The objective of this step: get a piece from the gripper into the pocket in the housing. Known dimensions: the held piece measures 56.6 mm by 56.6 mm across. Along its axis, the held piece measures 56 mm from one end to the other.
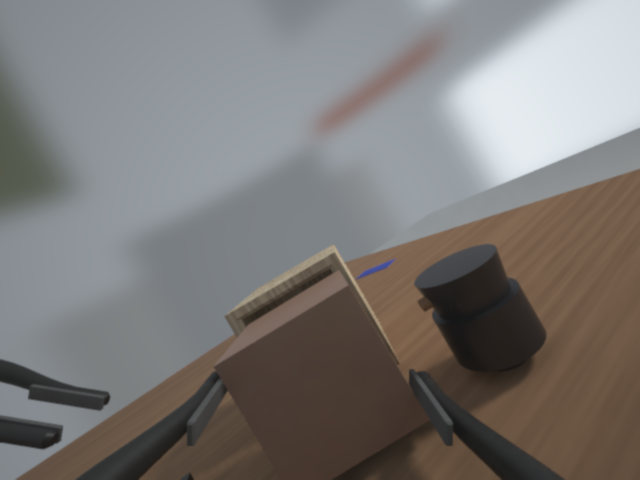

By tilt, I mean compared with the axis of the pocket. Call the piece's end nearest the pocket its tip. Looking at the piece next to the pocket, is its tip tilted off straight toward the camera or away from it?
Its tip is tilted off away from the camera.

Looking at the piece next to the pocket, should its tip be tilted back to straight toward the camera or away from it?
Its tip should be tilted back toward the camera.

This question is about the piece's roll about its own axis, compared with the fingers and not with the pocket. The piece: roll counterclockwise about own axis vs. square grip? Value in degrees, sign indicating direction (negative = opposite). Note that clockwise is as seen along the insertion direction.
31.2

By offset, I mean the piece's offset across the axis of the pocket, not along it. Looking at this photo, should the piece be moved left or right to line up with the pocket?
It should be moved left.

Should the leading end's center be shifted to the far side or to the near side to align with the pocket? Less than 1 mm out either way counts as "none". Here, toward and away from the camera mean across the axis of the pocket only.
Far side

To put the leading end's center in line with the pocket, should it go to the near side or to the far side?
Far side

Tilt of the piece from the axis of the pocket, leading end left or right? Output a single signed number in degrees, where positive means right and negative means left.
-1.7

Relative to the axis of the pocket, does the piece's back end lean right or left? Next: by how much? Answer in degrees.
1.7° right
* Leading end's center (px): [321, 342]
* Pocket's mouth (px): [311, 339]
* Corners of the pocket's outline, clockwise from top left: [240, 320], [330, 268], [383, 359], [293, 409]
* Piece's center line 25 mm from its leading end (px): [321, 360]
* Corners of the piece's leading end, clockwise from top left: [248, 324], [339, 269], [393, 360], [303, 415]
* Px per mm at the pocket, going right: 1.8
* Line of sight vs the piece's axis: 18.0°
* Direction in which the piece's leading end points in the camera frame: [0.00, 0.00, 1.00]
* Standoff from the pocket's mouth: 6.1 mm
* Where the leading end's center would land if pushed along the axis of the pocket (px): [321, 338]
